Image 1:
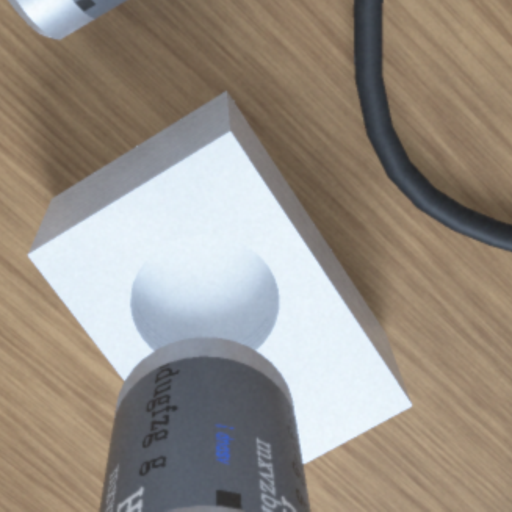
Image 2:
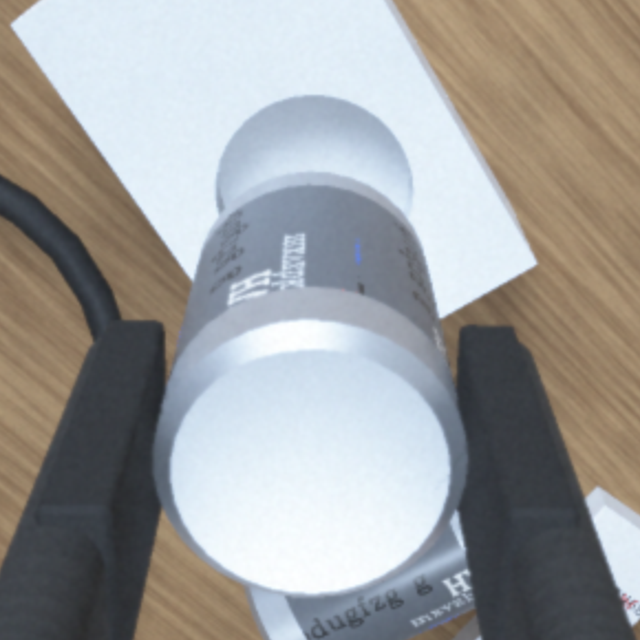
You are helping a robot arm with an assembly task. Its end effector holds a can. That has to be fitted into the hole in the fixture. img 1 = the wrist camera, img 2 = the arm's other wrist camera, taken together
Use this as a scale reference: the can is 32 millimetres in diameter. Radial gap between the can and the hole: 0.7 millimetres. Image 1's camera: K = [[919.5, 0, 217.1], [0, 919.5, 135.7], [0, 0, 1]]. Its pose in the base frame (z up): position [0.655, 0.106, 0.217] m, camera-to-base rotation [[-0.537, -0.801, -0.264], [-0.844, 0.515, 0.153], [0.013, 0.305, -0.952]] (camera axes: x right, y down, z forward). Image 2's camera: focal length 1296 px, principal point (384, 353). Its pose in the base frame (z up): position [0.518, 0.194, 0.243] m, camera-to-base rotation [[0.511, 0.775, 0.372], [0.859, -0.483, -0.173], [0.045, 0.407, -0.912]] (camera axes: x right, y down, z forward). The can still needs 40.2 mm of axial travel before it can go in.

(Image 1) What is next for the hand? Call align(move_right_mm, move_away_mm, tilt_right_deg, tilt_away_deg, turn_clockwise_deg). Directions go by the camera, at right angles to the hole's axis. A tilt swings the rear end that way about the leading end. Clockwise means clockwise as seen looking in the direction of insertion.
align(0.0, 0.0, 0, 0, 0)

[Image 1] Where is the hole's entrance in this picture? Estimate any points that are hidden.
(204, 303)

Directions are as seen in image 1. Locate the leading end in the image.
(205, 409)

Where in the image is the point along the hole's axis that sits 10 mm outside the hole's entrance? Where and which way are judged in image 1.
(204, 325)

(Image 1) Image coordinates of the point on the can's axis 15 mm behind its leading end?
(205, 462)

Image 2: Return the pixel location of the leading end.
(313, 278)

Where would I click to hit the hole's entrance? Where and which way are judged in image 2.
(314, 193)

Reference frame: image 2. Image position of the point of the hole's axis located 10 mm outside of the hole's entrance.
(314, 211)

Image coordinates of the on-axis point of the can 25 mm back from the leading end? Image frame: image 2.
(312, 351)

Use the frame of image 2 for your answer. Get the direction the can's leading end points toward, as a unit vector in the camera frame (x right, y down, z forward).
[-0.05, -0.41, 0.91]

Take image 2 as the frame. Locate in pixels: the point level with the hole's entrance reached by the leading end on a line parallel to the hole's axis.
(314, 193)

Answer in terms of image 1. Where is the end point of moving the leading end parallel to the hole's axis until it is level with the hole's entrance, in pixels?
(205, 303)
